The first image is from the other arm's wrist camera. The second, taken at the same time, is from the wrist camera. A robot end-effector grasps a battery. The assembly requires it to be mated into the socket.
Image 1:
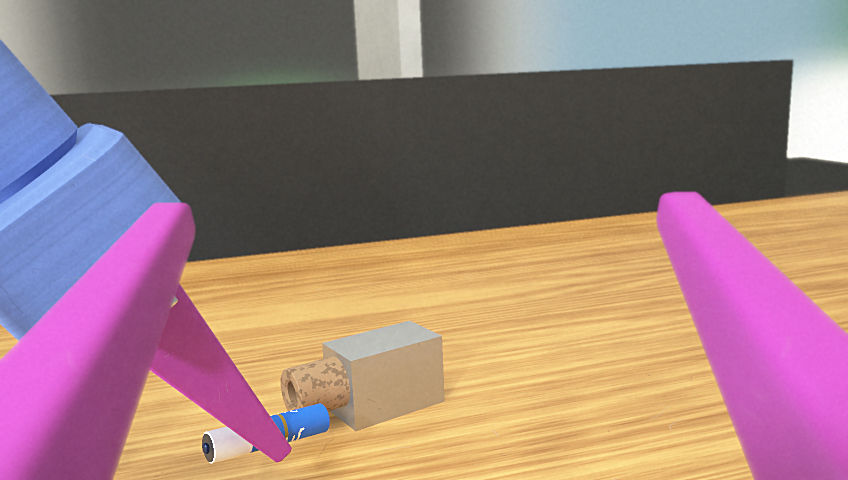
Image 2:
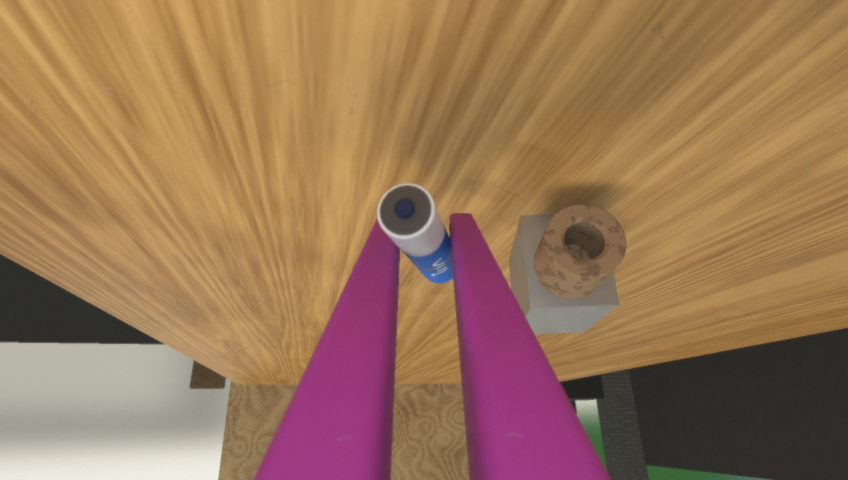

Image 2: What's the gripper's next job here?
Tilt the battery's rear end 3° to the right and 7° away from the viewer, pivoting on its tip. Move the battery 35 mm to the right and 20 mm away from the viewer. Then slide it straight in.
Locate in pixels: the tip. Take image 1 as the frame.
[322, 417]
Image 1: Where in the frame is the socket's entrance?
[290, 394]
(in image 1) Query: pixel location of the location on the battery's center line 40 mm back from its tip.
[219, 444]
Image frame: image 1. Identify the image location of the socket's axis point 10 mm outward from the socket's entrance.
[268, 401]
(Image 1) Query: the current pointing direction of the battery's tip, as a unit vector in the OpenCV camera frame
[0.78, -0.08, 0.62]
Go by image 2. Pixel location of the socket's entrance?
[585, 239]
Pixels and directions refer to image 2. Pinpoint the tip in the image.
[440, 264]
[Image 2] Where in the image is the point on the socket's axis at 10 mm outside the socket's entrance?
[594, 225]
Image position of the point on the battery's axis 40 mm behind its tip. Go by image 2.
[409, 216]
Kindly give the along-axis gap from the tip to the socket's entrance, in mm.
4 mm
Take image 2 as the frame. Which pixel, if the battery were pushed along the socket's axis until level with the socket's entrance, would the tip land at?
[440, 269]
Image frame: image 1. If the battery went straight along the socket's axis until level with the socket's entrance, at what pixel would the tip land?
[332, 414]
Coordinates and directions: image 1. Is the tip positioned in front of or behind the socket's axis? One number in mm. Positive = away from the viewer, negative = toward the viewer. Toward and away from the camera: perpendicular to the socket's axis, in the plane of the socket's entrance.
-39
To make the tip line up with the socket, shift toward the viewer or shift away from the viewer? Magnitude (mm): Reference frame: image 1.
away, 39 mm
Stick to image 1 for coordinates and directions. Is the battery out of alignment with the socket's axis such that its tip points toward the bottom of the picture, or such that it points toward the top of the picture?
down
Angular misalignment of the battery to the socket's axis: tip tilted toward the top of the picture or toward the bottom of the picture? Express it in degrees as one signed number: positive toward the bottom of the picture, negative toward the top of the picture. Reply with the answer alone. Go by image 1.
3
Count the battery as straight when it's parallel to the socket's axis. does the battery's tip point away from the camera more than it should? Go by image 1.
yes
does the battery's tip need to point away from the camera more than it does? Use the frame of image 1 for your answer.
no
